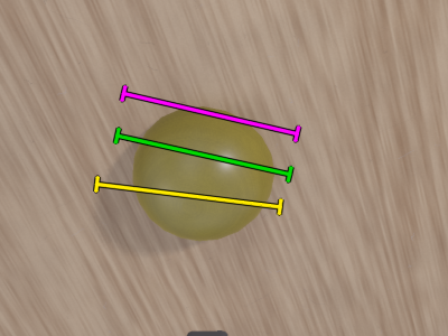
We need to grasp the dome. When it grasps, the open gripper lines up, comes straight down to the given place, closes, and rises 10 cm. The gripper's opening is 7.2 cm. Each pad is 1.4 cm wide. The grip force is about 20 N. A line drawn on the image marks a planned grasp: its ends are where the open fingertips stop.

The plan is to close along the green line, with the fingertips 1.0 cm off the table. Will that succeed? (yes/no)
yes
